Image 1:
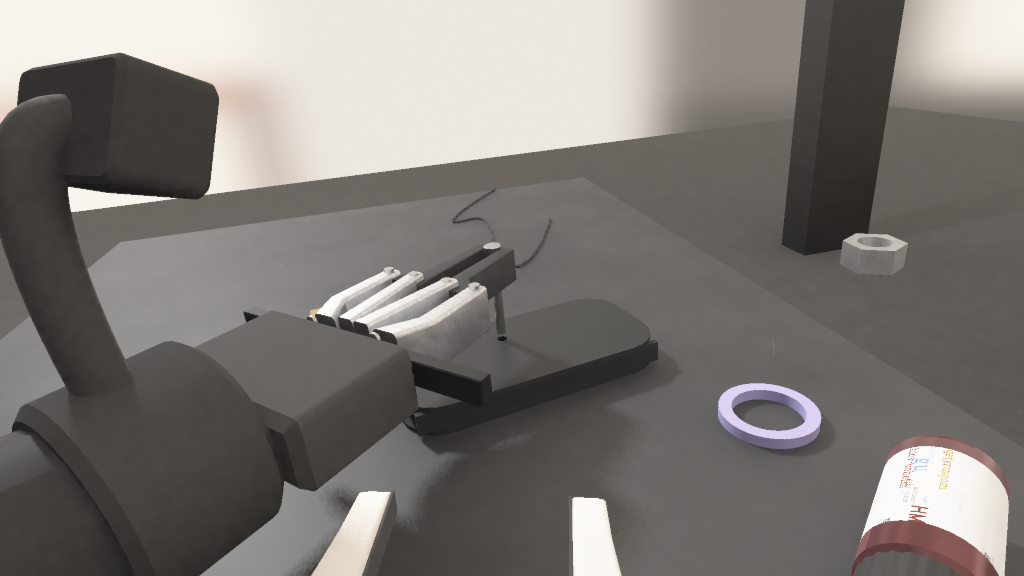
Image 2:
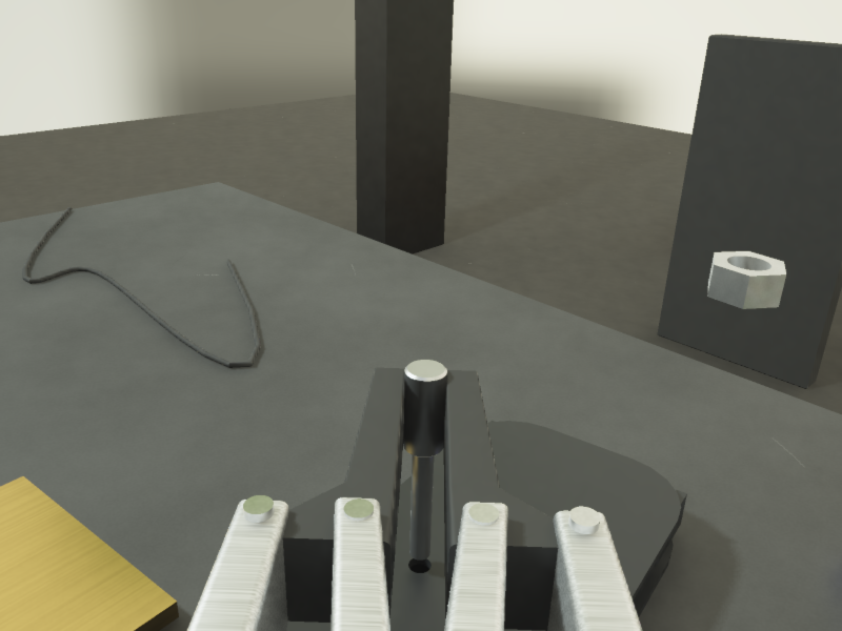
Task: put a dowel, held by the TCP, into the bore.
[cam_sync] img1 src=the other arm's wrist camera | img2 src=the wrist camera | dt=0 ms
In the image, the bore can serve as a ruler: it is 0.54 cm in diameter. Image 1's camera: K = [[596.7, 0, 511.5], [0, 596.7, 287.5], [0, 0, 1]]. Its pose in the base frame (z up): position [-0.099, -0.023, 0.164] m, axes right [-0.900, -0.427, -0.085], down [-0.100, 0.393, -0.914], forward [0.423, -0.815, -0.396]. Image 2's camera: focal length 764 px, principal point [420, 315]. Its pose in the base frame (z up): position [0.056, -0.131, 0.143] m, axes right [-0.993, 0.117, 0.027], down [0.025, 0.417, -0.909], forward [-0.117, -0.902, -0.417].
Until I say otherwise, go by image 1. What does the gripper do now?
It's lined up and straight, so slide it straight in.
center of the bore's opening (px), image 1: [502, 338]
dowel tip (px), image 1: [501, 332]
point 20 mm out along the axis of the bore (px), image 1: [498, 304]
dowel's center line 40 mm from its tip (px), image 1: [493, 261]
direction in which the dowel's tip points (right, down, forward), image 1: [0.09, 0.91, 0.40]
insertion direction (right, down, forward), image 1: [0.09, 0.91, 0.40]
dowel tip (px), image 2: [419, 552]
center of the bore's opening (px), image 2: [419, 565]
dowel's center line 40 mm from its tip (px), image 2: [424, 405]
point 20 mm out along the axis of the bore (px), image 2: [422, 496]
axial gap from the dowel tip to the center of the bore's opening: 4 mm
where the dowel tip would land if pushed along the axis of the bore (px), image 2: [419, 565]
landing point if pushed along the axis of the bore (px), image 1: [502, 338]
